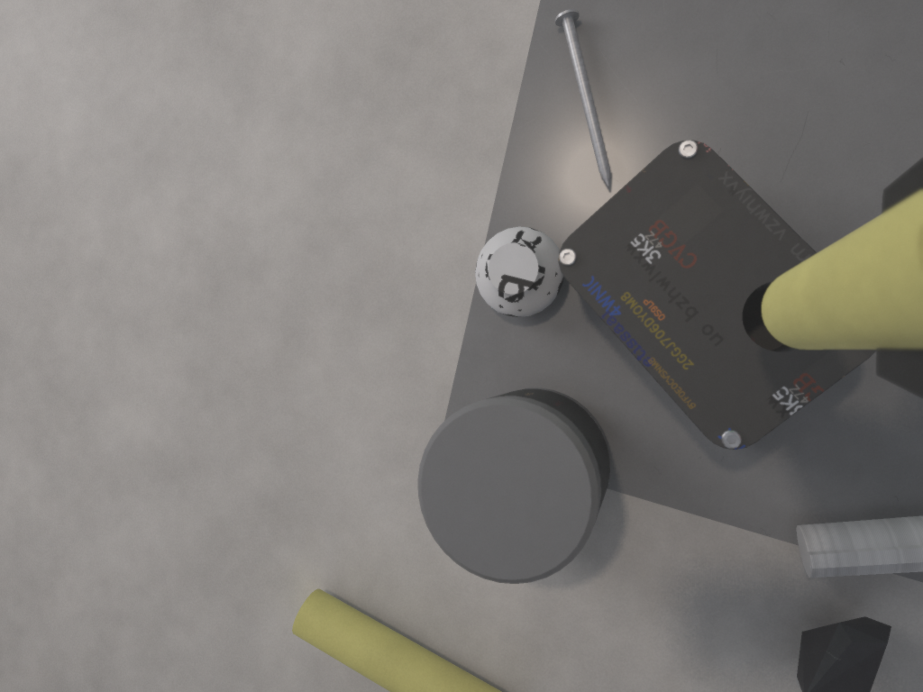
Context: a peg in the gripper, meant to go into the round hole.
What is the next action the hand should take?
It's lined up and straight, so push it straight in.
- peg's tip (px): (806, 308)
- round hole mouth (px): (781, 316)
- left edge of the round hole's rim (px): (742, 316)
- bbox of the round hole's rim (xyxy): [742, 280, 821, 351]
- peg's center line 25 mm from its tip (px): (832, 301)
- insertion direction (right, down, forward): [0.30, 0.00, 0.96]
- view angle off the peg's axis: 12.0°
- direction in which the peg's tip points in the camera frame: [0.30, 0.01, 0.96]
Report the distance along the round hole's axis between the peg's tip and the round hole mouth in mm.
Hard to tell from nearly end-on: probably 30 to 53 mm. A look from the side would help.
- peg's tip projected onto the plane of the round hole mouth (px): (779, 315)
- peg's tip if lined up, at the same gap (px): (808, 308)
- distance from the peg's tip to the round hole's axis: 0.5 mm
